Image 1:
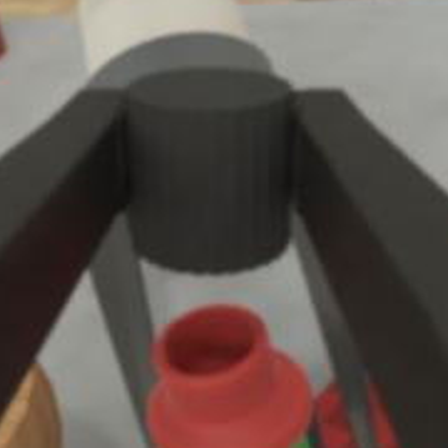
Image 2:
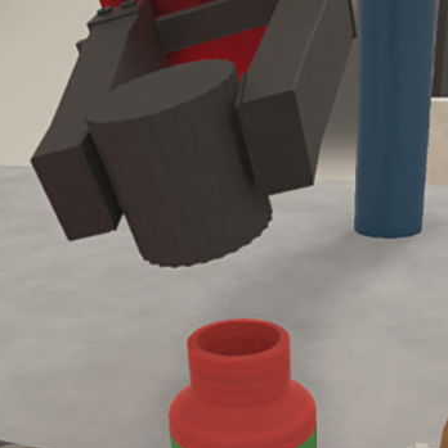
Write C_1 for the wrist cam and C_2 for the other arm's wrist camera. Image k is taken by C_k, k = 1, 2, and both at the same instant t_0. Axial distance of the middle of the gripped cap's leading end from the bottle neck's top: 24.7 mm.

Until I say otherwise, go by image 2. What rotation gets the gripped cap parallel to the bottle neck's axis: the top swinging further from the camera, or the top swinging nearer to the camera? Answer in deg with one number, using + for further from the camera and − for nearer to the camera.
10.4
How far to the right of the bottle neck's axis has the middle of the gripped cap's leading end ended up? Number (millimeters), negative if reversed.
-6
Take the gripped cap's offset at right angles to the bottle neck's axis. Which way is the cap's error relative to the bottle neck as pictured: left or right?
Left
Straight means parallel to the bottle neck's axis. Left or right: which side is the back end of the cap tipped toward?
Left
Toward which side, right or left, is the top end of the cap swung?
left
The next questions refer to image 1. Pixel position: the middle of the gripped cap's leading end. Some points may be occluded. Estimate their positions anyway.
[210, 240]
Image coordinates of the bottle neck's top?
[209, 341]
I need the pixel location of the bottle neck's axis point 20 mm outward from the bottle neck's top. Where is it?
[186, 265]
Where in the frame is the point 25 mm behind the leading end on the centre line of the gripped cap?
[209, 108]
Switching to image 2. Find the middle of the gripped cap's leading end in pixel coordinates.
[205, 230]
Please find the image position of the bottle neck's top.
[238, 337]
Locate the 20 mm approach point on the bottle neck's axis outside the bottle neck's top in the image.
[233, 251]
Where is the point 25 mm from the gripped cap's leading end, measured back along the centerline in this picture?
[165, 111]
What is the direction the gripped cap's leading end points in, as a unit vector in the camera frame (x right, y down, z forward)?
[0.26, 0.75, 0.61]
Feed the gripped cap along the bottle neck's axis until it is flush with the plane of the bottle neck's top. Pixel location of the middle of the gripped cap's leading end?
[213, 338]
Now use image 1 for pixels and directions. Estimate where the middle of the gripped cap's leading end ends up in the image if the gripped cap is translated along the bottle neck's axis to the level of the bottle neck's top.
[237, 336]
